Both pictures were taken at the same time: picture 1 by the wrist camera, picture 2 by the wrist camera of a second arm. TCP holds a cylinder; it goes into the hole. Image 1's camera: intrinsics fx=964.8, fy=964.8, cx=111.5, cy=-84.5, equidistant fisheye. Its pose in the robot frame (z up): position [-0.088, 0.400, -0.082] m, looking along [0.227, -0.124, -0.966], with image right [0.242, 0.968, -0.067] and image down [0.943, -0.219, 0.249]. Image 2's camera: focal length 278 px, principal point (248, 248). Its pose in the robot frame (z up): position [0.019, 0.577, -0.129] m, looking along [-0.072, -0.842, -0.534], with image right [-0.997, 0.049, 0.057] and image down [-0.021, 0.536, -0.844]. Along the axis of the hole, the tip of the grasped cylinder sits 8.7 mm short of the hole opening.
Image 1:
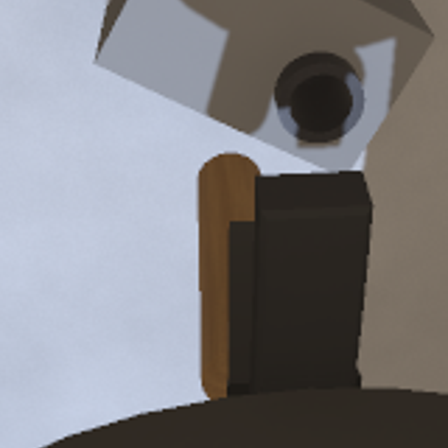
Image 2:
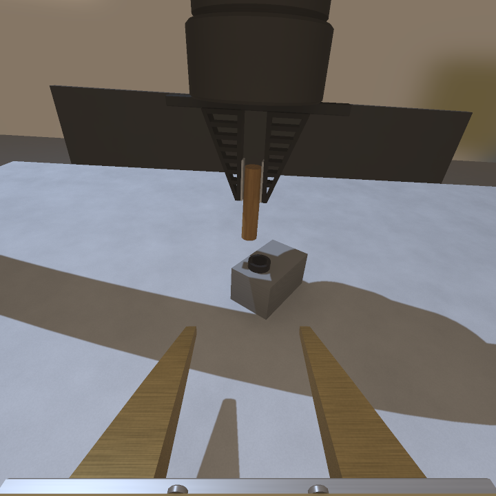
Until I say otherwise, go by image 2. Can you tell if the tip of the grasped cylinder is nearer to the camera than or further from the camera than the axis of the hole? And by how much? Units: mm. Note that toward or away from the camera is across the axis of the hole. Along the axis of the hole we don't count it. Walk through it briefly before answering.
Image 2: leading end at (249, 236), hole at (259, 260)
Image 1: leading end at (229, 180), hole at (321, 104)
Let g be the gap along the axis, d the offset away from image 2's camera, and s the offset to the right in image 2
s ≈ -9.4 mm
In image 2 it looks 17.6 mm out along the axis: 0.82 g + 0.57 d + 0.02 s = 17.6
In image 1 it looks -20.2 mm across the axis (right is positive): -0.98 d + 0.21 s = -20.2
Solving: g = 8.8 mm, d = 18.6 mm
Answer: Further, 18.6 mm

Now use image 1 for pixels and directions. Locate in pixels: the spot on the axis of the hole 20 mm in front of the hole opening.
(336, 154)

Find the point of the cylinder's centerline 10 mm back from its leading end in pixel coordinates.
(231, 209)

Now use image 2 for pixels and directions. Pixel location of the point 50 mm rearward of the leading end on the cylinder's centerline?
(253, 174)

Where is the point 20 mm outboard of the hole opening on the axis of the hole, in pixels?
(261, 237)

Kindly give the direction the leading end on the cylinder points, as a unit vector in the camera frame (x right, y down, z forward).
[-0.06, 0.84, 0.53]

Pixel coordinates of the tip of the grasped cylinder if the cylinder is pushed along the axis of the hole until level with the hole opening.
(248, 246)

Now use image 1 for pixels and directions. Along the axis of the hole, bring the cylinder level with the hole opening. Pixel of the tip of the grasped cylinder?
(227, 158)
